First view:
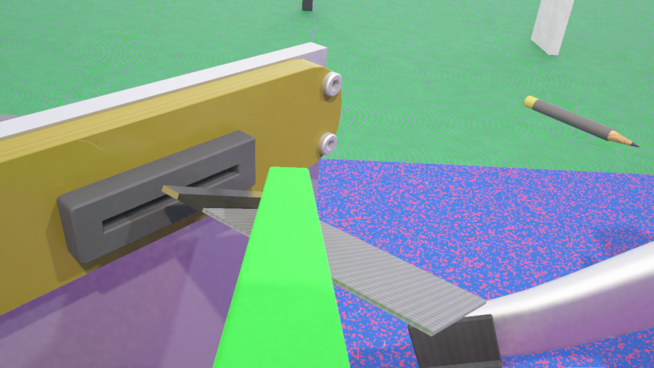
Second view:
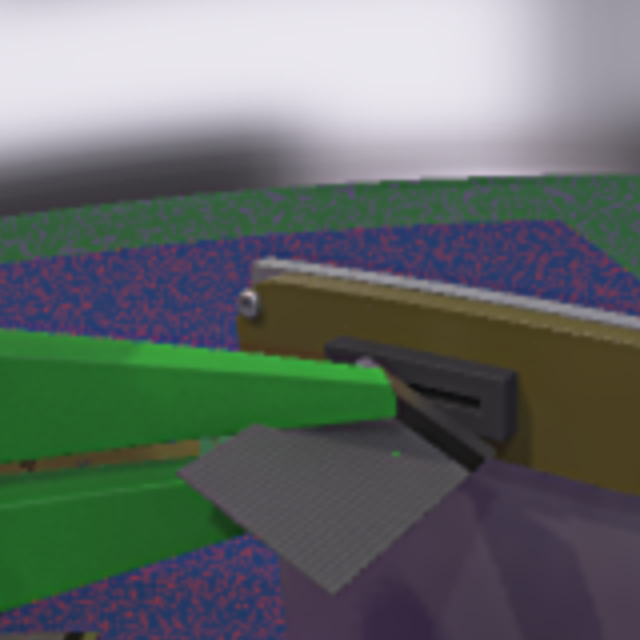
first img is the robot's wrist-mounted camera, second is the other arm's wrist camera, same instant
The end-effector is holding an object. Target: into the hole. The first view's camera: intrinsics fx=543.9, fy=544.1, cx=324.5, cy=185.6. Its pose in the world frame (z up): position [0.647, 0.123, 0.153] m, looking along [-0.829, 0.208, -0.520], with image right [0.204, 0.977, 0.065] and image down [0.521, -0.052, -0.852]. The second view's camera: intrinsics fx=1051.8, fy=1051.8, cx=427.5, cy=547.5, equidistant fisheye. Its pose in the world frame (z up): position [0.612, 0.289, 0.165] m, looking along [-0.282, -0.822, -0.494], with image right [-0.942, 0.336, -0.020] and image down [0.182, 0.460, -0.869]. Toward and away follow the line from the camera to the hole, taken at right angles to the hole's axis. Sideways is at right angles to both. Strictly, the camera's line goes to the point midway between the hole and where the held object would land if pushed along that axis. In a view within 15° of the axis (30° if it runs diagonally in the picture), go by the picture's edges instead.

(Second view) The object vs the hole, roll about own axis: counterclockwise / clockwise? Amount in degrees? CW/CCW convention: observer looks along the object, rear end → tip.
27.4° clockwise

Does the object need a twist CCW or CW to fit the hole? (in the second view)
It needs a 27.4° twist CCW.

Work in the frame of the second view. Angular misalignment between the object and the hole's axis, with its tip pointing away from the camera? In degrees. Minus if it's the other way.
+4.6

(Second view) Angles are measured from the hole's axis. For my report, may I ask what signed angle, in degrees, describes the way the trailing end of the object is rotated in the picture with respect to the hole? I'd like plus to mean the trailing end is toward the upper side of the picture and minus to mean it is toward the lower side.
-3.5°

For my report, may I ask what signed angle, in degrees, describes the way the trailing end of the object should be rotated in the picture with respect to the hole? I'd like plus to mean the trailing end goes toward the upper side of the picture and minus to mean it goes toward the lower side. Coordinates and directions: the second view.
+3.5°

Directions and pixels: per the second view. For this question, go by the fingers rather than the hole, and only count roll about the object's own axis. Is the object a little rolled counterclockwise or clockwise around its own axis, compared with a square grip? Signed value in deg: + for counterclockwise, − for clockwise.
-27.4

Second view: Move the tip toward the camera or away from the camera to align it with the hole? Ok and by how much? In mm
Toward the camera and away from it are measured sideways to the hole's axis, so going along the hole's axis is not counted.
5.5 mm away

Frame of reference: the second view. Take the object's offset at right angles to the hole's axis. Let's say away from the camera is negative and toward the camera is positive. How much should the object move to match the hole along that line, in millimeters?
-5.5 mm

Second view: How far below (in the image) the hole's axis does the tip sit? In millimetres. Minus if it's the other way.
+4.0

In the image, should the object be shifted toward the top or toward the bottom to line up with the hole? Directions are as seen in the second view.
Toward the top
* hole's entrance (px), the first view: x=177, y=195
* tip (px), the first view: x=218, y=191
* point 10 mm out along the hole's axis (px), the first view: x=210, y=217
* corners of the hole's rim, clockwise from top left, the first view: x=103, y=222, x=239, y=164, x=239, y=174, x=104, y=232
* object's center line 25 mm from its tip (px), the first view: x=320, y=243
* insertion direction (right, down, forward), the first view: [-0.74, -0.39, 0.55]
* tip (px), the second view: x=429, y=404
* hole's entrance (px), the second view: x=409, y=390
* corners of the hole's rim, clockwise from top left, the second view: x=344, y=370, x=480, y=400, x=480, y=412, x=344, y=381
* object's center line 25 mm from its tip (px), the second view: x=354, y=458
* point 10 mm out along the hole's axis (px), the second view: x=376, y=407
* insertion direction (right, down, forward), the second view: [0.56, -0.42, 0.71]
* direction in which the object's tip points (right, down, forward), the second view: [0.48, -0.45, 0.76]
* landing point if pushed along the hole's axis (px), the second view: x=440, y=398
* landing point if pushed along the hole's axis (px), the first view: x=206, y=184

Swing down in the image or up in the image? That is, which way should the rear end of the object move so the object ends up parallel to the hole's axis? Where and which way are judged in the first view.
down

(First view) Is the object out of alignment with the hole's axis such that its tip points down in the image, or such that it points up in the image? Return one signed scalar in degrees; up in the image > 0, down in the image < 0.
-4.1
